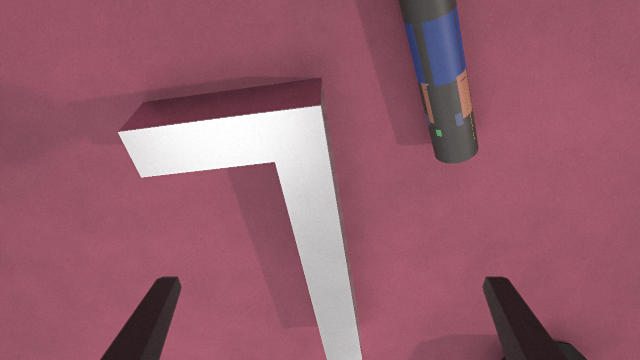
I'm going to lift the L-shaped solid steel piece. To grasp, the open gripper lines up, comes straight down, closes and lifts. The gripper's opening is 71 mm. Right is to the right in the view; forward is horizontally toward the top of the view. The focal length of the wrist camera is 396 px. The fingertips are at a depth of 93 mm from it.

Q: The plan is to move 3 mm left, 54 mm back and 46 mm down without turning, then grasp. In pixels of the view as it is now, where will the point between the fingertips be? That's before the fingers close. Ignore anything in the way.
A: (320, 277)

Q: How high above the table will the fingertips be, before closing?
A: 30 mm

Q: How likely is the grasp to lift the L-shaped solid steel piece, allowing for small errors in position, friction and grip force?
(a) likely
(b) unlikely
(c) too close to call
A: b
